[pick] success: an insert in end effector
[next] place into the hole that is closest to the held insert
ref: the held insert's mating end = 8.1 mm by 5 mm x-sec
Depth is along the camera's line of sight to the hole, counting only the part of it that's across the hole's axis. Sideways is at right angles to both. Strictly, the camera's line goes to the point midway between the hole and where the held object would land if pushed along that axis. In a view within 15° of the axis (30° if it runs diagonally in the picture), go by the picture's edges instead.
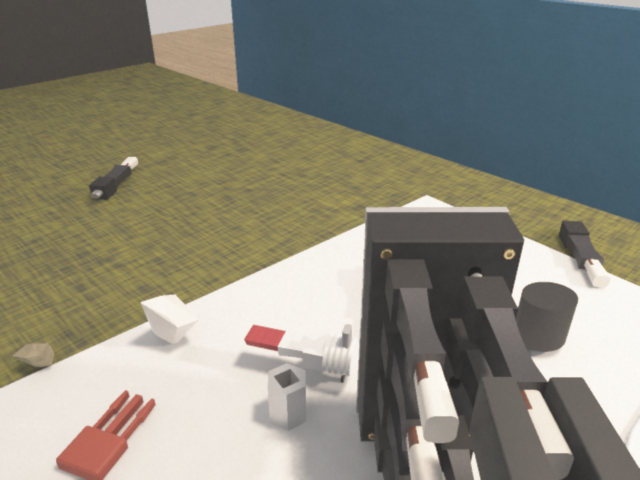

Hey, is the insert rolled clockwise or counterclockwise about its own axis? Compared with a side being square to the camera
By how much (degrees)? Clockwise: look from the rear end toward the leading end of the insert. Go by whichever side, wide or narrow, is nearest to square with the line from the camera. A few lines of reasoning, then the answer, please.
Across its leading end, its midline runs from x=469, y=281 to x=481, y=281
Square to the camera, that would run from x=469, y=284 to x=481, y=279
So it's rolled about 26° clockwise
So: 26° clockwise
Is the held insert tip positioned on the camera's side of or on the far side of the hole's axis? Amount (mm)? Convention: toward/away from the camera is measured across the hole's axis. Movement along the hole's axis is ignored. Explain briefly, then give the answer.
Leading end at x=475, y=281, hole at x=474, y=275
Gap along the axis ≈ 5.0 mm
Pushed straight in, it lands at x=472, y=274
Its miss has a component of 2.0 px towards the camera
Scale that way ≈ 2.05 px/mm
Offset = 2.0 / 2.05 = 1.0 mm
So: 1.0 mm to the camera's side
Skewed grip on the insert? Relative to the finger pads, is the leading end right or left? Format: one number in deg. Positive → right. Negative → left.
0
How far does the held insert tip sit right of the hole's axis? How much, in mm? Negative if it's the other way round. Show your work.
Leading end at x=475, y=281, hole at x=474, y=275
Gap along the axis ≈ 5.0 mm
Pushed straight in, it lands at x=472, y=274
Its miss has a component of 1.6 px left
Scale that way ≈ 2.63 px/mm
Offset = 1.6 / 2.63 = 0.6 mm
So: -0.6
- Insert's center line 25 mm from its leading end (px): x=493, y=324
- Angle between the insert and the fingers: 0°
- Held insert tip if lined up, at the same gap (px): x=477, y=283
